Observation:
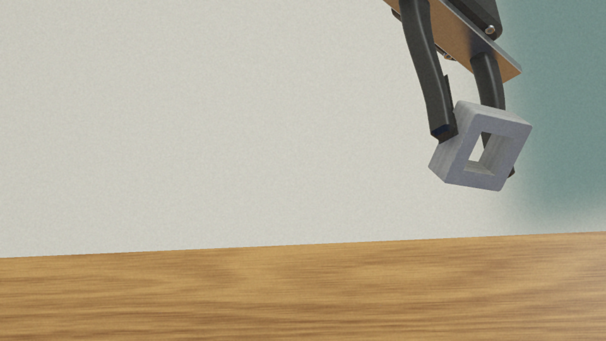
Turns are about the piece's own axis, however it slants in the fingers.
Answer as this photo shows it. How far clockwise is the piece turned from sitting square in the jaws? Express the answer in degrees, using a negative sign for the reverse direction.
-18
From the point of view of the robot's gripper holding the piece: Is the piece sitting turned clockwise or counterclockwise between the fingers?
clockwise
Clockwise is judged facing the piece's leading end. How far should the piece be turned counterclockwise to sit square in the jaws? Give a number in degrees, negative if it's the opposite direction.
-18
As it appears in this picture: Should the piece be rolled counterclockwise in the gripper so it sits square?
no
